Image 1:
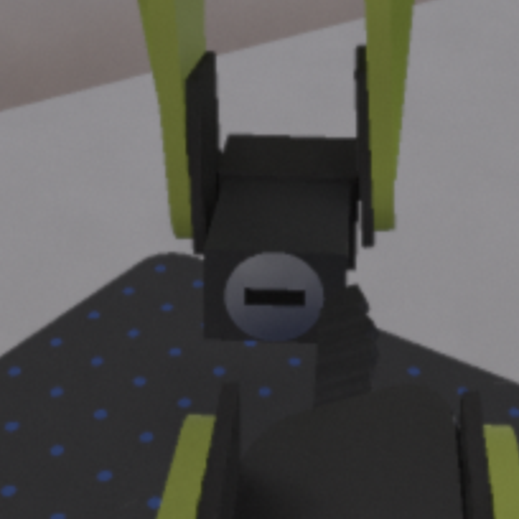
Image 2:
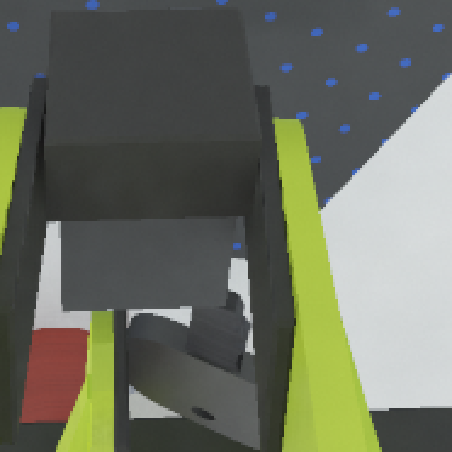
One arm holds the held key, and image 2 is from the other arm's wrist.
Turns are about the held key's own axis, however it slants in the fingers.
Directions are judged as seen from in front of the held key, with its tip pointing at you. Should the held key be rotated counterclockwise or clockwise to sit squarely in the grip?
Counterclockwise
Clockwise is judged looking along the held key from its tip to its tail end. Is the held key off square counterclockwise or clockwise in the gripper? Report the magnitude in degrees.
Clockwise, 22°
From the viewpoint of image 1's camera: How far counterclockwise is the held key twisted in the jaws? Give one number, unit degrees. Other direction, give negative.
22
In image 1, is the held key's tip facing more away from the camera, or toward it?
Away
